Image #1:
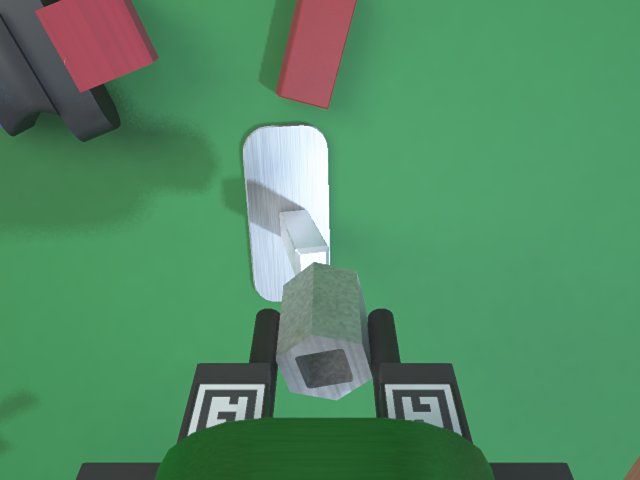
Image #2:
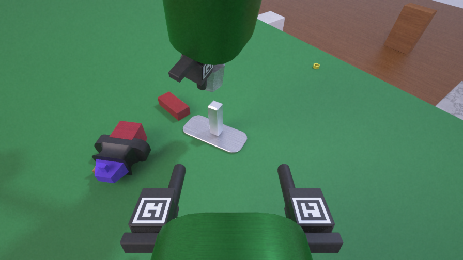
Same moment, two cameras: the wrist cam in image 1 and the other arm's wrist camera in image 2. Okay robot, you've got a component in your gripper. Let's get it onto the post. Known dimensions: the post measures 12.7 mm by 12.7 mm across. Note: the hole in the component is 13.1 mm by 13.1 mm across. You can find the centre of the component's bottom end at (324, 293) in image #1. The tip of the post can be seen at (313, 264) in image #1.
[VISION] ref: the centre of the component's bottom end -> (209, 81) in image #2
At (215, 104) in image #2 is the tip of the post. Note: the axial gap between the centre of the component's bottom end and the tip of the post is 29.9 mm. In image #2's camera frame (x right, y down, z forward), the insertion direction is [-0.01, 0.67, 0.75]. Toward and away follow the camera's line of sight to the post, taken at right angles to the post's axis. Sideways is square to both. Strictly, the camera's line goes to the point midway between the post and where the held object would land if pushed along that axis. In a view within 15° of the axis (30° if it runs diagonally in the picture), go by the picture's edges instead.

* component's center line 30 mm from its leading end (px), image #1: (324, 368)
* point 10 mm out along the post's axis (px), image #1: (318, 276)
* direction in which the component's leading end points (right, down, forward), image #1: [0.00, -0.58, 0.82]
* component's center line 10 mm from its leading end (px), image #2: (210, 75)
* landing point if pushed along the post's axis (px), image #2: (211, 104)
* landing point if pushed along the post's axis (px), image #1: (307, 256)
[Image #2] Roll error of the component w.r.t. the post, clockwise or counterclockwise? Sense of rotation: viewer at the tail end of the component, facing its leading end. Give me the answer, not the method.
counterclockwise
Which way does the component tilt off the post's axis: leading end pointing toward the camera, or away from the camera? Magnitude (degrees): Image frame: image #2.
away, 17°
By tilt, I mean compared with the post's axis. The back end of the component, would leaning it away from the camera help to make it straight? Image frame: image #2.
Yes
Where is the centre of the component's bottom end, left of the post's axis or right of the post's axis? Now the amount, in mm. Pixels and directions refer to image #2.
left, 4.2 mm
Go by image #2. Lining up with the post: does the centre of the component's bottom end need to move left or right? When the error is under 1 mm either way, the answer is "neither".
right
